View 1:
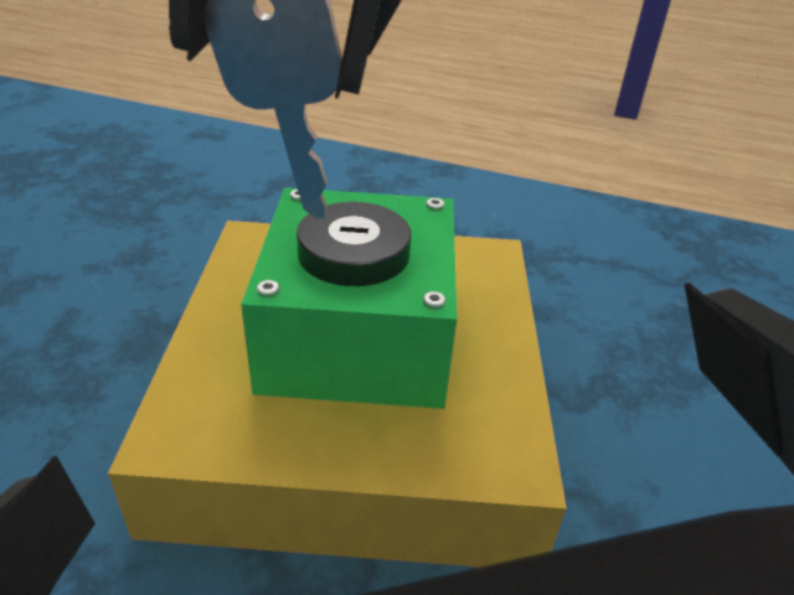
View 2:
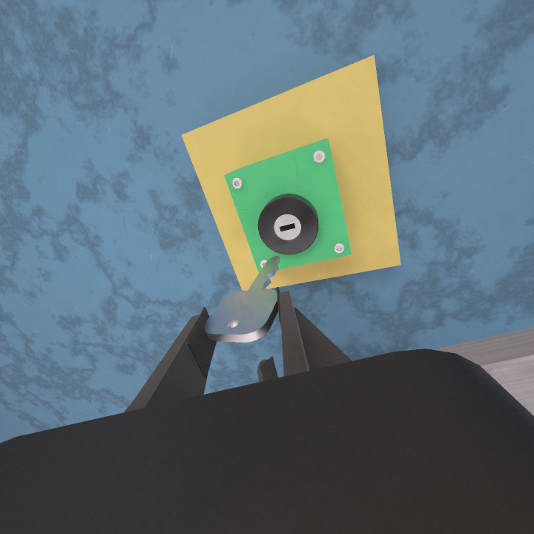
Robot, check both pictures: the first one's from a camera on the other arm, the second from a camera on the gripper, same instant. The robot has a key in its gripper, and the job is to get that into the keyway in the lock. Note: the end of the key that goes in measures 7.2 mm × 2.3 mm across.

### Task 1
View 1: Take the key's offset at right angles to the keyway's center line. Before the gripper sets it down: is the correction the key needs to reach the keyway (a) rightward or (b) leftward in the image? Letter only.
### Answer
a

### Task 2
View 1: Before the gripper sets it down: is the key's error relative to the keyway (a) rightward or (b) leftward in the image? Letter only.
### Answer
b

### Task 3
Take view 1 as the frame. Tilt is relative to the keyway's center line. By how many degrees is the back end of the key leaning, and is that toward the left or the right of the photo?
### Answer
12°, toward the left.

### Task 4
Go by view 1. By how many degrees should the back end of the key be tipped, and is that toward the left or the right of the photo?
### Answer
12°, toward the right.

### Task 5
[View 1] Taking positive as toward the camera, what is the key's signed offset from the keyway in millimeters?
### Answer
+9.5 mm

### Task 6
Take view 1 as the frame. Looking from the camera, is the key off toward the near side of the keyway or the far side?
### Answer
Near side

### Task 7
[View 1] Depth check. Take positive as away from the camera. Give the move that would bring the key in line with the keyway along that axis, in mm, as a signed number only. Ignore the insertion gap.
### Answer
+9.5
